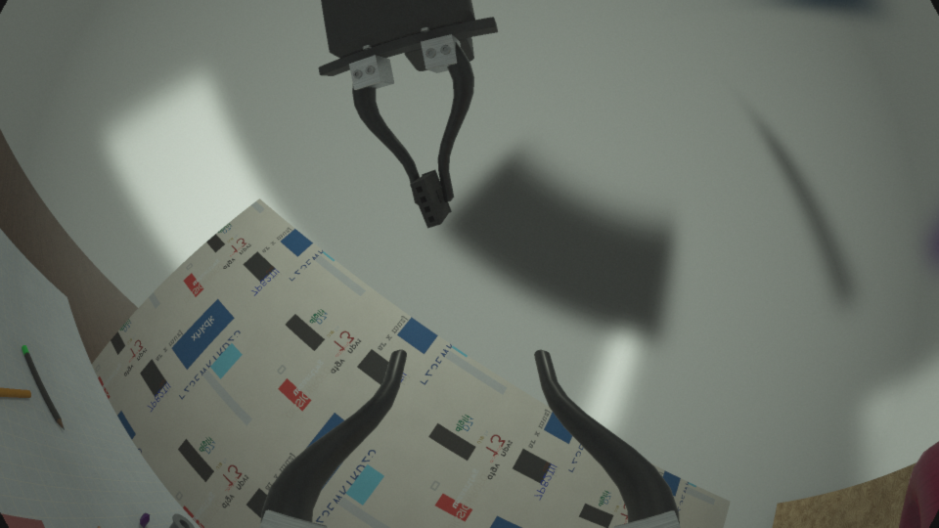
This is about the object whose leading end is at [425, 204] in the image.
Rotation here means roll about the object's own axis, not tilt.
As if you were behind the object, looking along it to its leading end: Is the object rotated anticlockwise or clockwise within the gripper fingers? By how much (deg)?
10° clockwise
